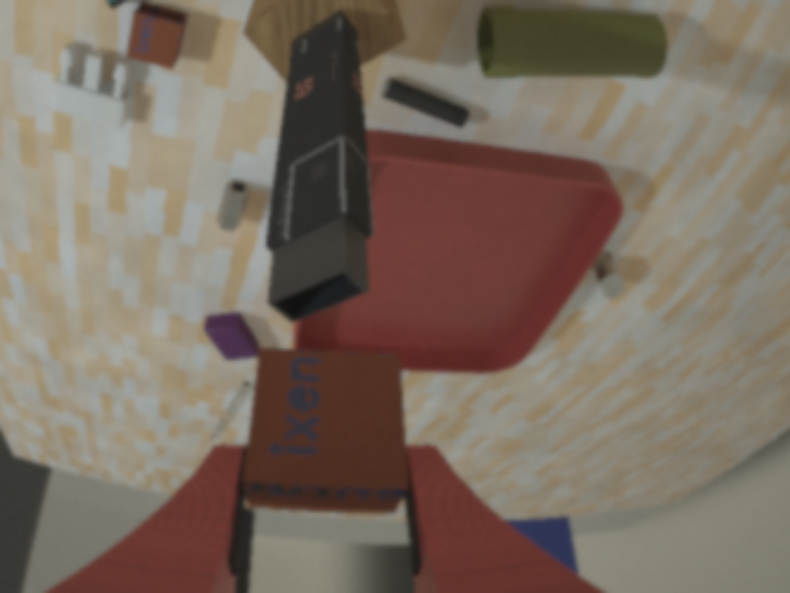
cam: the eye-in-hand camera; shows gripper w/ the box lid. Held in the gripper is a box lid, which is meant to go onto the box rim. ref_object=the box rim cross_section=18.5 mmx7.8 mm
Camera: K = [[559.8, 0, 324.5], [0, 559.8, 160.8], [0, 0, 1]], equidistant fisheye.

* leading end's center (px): x=327, y=370
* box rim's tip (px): x=317, y=298
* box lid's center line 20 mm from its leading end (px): x=324, y=477
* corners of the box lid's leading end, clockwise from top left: x=259, y=345, x=400, y=353, x=389, y=390, x=261, y=383
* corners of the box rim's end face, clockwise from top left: x=266, y=303, x=346, y=269, x=369, y=291, x=291, y=323
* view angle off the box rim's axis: 52°
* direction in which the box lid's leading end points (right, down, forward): [0.03, -0.60, 0.80]
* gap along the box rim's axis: 16.2 mm
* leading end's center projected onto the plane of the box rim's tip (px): x=328, y=297
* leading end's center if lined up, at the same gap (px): x=315, y=371

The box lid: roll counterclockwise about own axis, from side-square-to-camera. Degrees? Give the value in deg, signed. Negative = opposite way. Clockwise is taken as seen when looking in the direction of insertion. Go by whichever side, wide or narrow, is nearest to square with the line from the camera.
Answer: -3

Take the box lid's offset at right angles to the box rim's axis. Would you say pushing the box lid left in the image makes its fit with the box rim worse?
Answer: No

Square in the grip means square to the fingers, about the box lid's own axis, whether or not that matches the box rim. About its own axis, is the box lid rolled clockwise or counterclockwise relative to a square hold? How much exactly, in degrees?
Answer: clockwise, 3°

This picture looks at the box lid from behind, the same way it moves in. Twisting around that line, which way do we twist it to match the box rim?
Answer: Counterclockwise.

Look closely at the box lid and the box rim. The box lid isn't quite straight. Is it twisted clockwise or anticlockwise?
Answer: clockwise
